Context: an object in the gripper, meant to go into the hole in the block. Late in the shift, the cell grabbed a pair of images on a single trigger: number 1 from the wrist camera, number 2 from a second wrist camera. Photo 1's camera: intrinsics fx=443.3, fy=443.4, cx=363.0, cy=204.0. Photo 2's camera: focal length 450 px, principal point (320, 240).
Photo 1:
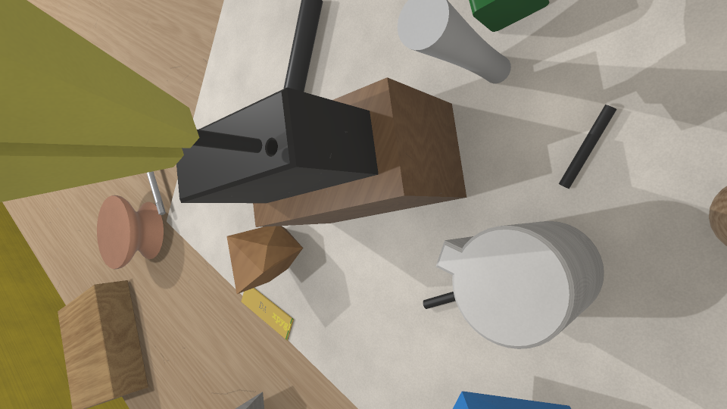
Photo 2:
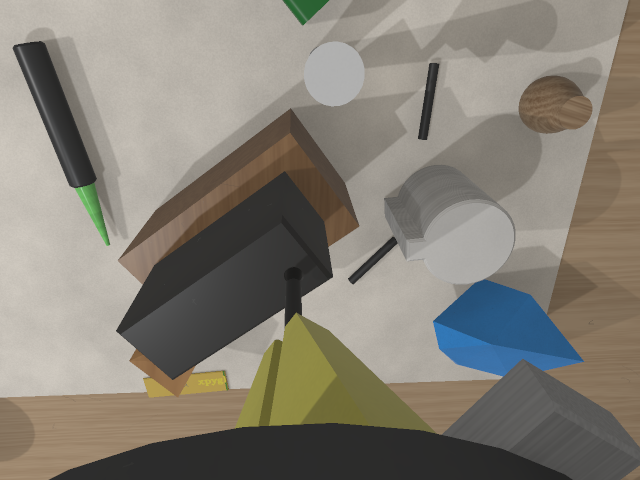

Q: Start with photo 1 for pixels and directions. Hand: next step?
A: It's lined up and straight, so push it straight in.
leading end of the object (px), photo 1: (257, 145)
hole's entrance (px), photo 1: (271, 147)
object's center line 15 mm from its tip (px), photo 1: (215, 140)
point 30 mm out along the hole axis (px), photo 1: (183, 135)
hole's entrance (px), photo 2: (294, 275)
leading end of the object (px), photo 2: (293, 285)
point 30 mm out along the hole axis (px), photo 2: (294, 337)
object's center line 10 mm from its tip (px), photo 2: (293, 304)
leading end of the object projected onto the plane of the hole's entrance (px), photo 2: (293, 276)
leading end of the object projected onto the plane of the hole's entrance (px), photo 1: (270, 147)
